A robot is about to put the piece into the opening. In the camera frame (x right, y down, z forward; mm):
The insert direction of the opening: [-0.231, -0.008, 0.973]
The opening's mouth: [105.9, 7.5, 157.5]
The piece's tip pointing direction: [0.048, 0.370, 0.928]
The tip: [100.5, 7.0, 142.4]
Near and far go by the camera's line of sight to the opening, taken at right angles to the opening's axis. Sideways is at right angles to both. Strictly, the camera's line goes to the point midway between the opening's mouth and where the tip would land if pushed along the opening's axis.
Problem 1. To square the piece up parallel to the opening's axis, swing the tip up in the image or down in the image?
Up

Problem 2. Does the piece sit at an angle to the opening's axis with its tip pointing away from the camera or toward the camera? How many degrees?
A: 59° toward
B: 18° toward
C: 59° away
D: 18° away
D

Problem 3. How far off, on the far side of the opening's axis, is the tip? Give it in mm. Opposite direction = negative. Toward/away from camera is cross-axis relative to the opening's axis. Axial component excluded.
-8.7
